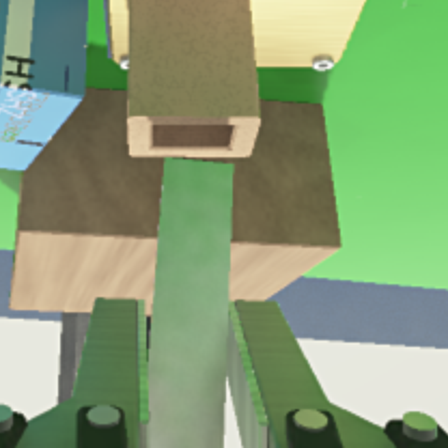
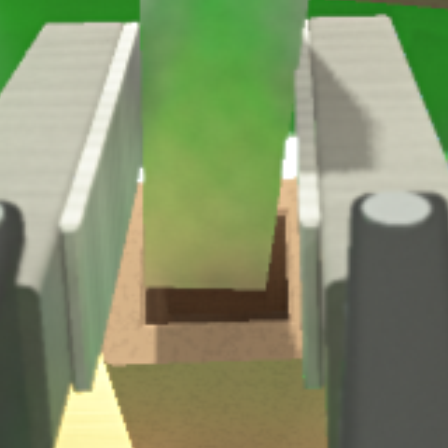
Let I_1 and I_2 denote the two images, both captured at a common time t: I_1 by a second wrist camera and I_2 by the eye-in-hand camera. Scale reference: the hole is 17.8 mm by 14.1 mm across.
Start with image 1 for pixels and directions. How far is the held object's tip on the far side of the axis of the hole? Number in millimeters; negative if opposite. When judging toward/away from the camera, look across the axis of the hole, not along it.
-1
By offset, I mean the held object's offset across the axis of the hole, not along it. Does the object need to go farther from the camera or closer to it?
Farther from the camera, by 1 mm.
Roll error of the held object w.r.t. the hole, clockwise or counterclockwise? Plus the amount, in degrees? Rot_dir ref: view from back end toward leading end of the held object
clockwise, 1°
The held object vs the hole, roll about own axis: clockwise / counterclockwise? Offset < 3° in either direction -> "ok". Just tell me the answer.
ok
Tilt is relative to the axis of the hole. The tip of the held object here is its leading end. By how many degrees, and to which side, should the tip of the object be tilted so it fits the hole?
6° to the left
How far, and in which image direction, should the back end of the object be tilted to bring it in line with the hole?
6° to the right
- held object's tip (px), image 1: (197, 166)
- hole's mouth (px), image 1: (191, 137)
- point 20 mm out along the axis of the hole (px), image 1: (195, 231)
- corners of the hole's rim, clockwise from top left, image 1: (151, 125), (235, 126), (229, 149), (151, 148)
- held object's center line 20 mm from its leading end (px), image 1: (191, 264)
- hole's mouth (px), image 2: (216, 266)
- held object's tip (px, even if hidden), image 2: (205, 248)
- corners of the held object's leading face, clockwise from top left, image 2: (152, 210), (260, 213), (261, 287), (148, 285)
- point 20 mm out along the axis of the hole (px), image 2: (206, 189)
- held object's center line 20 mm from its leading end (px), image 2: (211, 165)
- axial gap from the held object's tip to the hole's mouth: 7 mm
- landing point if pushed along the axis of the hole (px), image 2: (209, 272)
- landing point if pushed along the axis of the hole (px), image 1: (196, 136)
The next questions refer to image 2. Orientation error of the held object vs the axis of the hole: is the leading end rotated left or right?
left
